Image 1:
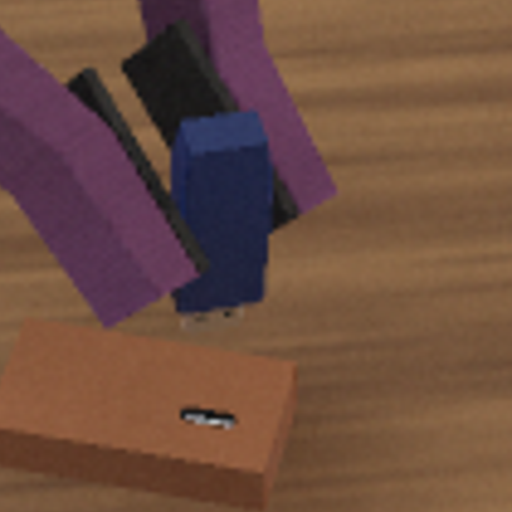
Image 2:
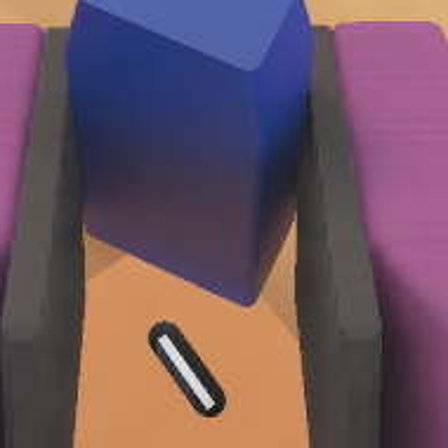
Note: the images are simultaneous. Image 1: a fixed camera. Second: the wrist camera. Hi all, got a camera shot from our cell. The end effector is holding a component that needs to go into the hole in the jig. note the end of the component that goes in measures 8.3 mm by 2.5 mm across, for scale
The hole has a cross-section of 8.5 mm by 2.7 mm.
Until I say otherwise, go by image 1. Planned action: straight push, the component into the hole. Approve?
Not yet. Swing the component's top 4 degrees to the left, pivoting on its lower end. Turn it 28 degrees clockwise, as seen from its top. Move the component 1 mm to the left. Then guide it straight in.
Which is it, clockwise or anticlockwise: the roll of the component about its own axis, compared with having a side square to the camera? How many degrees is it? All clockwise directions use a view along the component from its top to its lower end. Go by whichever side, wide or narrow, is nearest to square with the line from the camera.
Anticlockwise, 17 degrees
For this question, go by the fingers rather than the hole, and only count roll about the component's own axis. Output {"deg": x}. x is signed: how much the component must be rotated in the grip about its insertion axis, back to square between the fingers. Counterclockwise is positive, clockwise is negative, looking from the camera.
{"deg": 26}
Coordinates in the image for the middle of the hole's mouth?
[208, 417]
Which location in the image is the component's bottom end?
[213, 324]
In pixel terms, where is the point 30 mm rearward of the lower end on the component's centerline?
[221, 174]
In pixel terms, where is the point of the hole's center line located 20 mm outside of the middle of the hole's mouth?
[203, 324]
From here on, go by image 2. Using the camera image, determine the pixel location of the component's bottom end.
[189, 266]
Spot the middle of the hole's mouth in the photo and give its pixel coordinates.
[186, 368]
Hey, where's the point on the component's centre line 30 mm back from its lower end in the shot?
[189, 60]
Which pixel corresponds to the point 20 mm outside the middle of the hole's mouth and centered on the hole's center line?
[199, 285]
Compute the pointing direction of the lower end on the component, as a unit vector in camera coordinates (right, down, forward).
[0.02, 0.60, 0.80]
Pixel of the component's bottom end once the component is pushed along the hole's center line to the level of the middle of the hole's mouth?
[177, 353]
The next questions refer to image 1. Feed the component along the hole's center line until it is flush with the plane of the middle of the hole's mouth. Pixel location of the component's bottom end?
[217, 419]
